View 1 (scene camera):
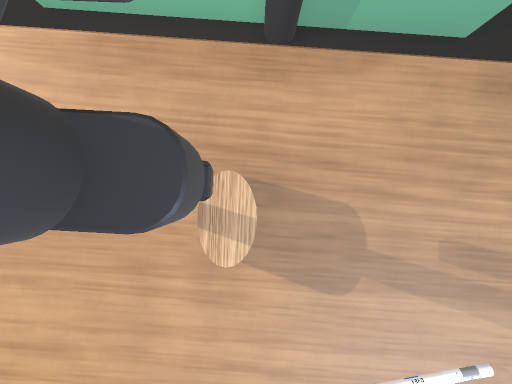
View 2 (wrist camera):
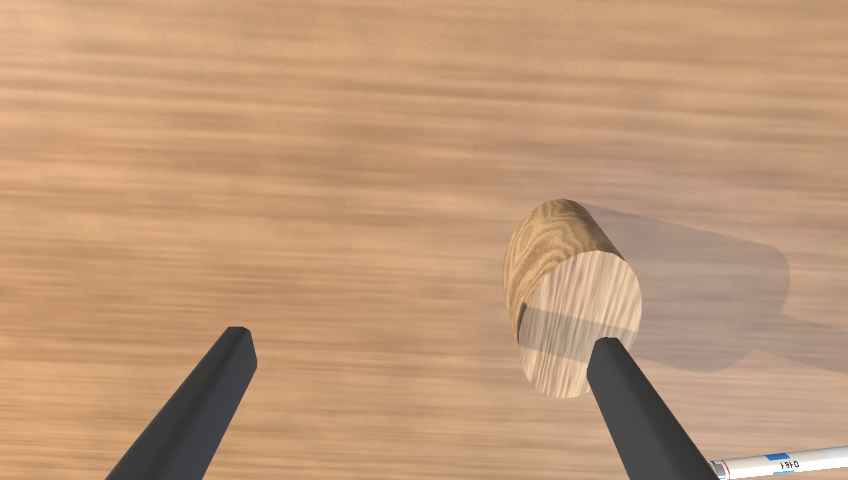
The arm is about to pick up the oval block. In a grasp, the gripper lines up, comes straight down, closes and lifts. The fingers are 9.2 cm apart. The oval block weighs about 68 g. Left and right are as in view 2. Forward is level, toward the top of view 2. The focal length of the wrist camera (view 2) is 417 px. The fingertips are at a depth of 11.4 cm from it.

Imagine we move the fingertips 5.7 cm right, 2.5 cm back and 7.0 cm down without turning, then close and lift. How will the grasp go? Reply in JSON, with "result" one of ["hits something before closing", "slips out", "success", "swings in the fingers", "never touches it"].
{"result": "success"}

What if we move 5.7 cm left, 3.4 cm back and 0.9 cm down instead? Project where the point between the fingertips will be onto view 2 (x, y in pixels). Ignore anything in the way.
(250, 404)

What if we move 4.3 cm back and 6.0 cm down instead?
(425, 327)

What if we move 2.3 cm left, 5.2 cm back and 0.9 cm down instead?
(357, 441)

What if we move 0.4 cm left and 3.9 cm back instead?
(410, 442)

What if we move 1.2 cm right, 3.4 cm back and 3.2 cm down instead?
(456, 358)

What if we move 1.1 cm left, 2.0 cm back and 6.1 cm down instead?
(399, 283)

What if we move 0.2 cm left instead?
(414, 351)
